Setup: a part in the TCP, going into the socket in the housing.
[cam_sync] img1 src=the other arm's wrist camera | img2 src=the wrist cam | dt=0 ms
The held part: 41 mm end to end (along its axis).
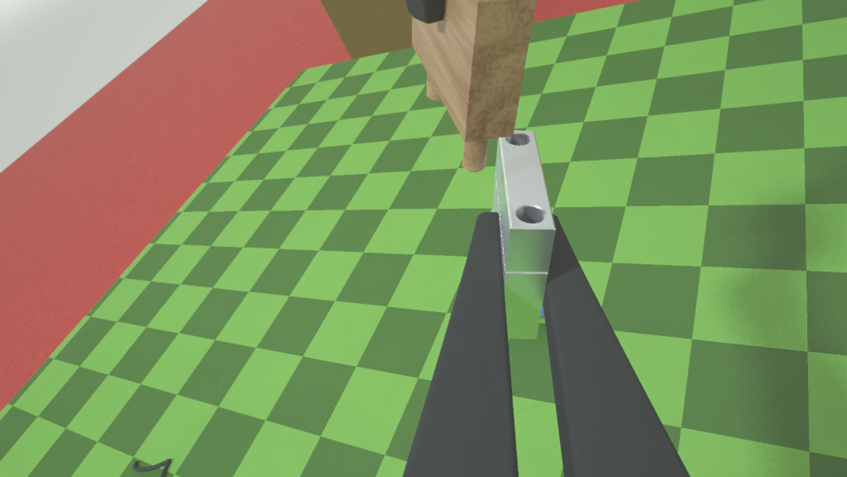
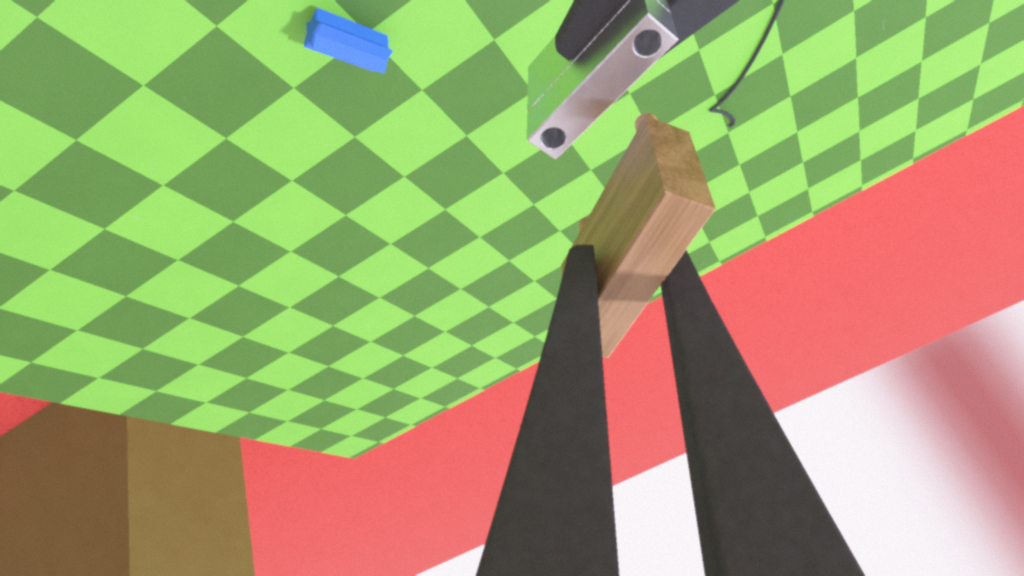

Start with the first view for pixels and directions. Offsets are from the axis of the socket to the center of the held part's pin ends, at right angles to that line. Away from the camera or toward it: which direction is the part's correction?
Toward the camera.

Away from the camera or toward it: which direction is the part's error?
Away from the camera.

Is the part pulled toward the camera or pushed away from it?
pushed

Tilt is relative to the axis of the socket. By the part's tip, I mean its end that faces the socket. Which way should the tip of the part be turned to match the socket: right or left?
Right

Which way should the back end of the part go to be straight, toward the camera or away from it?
Away from the camera, by 4°.

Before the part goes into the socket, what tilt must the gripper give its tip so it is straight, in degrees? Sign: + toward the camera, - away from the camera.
+4°

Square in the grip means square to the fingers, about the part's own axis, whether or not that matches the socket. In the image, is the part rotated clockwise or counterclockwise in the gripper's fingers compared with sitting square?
clockwise

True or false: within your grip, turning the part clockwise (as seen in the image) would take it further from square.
True

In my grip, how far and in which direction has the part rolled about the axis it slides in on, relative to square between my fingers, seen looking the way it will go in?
23° clockwise

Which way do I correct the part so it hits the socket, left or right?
right

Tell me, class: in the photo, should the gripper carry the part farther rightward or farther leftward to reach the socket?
It should carry it farther rightward.

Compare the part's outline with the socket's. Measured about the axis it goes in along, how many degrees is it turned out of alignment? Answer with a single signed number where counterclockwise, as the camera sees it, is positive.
+17 degrees
